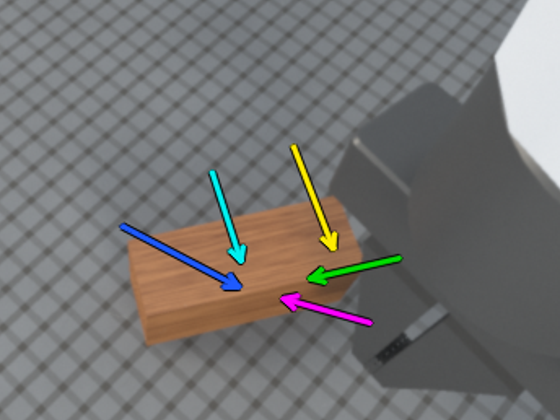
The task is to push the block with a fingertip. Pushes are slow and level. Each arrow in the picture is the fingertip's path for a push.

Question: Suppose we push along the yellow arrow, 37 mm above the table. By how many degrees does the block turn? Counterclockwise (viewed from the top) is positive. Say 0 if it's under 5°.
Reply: -30

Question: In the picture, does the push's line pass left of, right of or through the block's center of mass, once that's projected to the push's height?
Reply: Right of it

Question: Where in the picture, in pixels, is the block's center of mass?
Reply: (239, 272)

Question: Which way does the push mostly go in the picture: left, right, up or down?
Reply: down
